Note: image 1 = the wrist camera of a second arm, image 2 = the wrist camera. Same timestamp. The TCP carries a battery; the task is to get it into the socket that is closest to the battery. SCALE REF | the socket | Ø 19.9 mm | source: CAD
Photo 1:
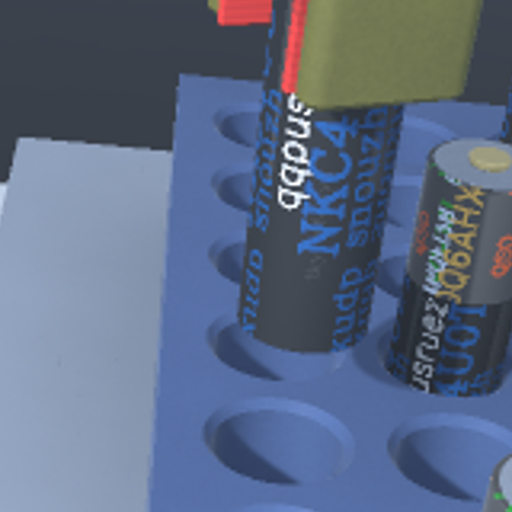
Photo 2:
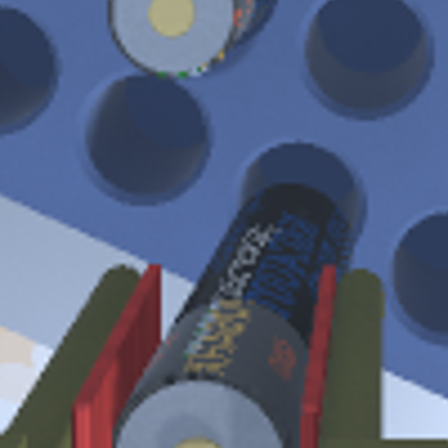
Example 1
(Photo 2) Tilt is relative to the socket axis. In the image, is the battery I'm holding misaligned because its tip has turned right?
Yes

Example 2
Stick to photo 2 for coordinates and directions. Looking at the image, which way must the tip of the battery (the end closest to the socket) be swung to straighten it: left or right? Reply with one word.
left
